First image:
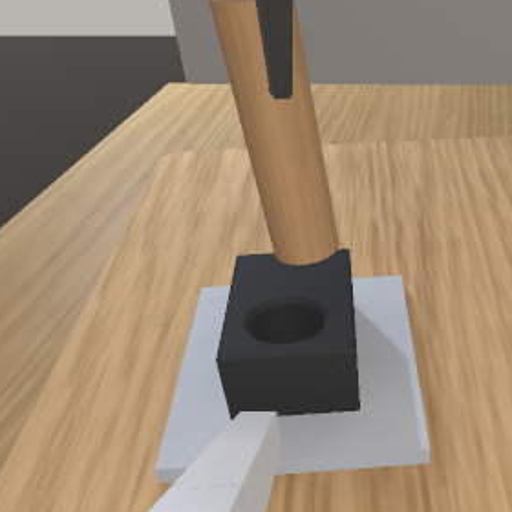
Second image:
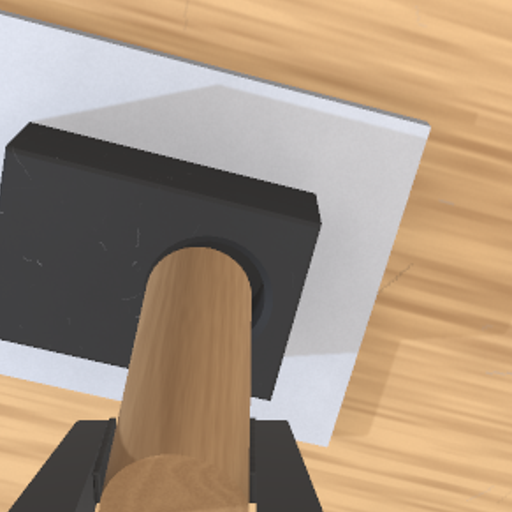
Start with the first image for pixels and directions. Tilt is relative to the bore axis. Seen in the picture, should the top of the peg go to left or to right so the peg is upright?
right

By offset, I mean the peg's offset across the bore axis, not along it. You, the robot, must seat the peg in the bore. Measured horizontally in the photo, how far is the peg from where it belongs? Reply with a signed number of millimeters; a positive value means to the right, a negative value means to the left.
+11.0 mm

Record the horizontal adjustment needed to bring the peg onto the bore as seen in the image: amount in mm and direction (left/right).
11.0 mm left

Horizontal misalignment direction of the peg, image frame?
right

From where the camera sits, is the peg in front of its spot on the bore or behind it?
behind
